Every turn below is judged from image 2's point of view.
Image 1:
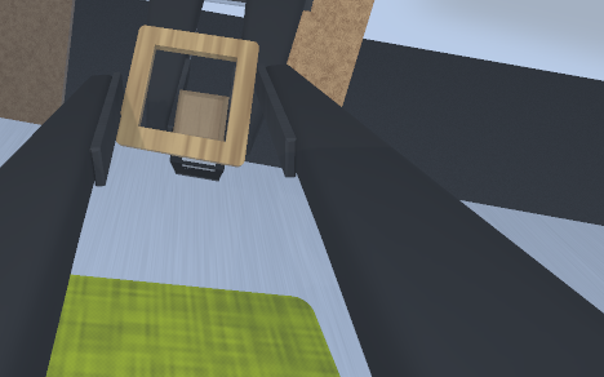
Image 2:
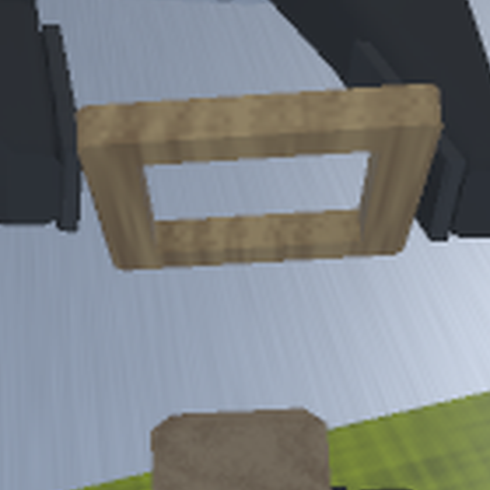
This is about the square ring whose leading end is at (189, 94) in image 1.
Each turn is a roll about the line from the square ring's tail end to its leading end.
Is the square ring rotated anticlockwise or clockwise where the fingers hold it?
Anticlockwise
